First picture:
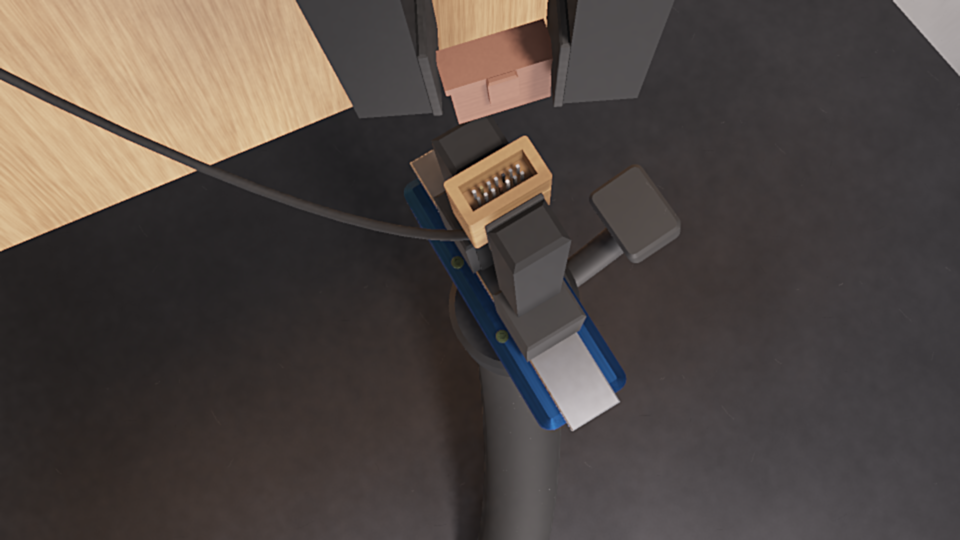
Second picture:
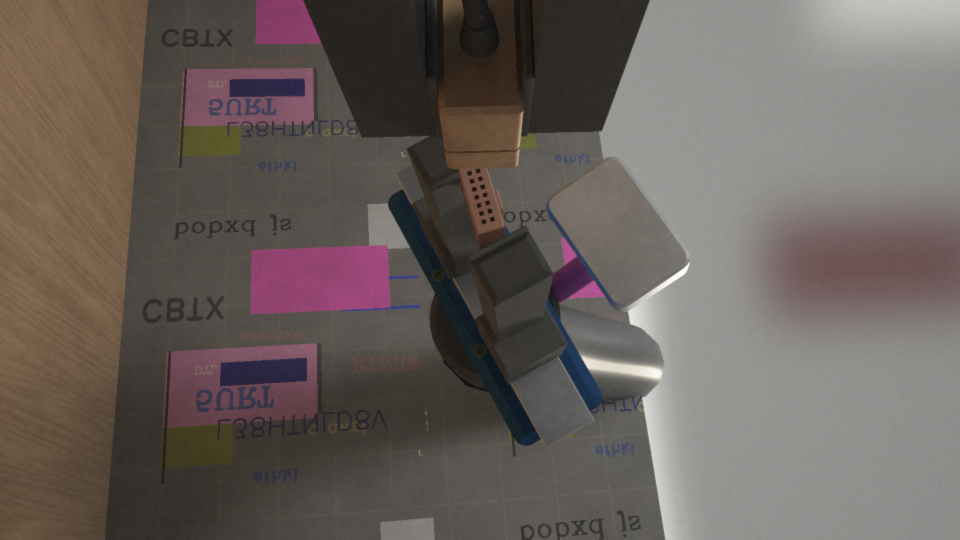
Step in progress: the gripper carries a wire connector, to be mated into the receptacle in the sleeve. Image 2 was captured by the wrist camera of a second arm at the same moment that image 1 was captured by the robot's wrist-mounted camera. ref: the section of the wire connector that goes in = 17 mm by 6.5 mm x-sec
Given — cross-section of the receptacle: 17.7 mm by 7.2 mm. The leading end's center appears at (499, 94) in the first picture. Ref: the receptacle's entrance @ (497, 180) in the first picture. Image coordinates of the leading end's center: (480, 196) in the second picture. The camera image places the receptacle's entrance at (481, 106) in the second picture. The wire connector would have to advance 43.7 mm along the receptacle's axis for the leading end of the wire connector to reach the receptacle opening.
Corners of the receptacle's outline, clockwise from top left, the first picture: (457, 186), (522, 149), (538, 173), (473, 211)
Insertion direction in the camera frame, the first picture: [0.05, 0.20, 0.98]
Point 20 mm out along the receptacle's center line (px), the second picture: (482, 147)
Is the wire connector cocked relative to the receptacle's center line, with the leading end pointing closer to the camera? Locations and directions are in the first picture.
No
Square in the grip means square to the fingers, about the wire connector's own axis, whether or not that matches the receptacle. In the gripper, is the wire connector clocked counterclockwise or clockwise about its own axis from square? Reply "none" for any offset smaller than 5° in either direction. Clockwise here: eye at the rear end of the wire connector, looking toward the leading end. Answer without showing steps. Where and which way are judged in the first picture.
Counterclockwise
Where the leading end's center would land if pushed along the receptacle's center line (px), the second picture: (478, 121)
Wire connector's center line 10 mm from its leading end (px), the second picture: (482, 207)
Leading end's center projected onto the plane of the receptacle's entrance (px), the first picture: (506, 172)
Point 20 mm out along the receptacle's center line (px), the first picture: (494, 150)
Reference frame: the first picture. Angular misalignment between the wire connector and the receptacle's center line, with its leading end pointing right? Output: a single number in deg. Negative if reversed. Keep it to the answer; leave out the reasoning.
1
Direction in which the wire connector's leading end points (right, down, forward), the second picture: [-0.03, -0.18, -0.98]
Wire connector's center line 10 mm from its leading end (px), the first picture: (496, 71)
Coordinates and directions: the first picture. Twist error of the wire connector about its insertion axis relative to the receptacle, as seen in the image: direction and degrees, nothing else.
clockwise 14°
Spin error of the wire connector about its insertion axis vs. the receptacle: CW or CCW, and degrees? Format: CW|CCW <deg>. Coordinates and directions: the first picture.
CW 14
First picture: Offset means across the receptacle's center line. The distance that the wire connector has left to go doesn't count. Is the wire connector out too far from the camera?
Yes
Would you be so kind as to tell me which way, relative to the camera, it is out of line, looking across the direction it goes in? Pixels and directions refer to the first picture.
Away from the camera
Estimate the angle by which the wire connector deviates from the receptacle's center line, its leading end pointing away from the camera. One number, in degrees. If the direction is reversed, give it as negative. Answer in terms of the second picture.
-2
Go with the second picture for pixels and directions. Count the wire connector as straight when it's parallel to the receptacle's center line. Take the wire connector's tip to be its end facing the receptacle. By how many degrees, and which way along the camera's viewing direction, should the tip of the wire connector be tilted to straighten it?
2° away from the camera
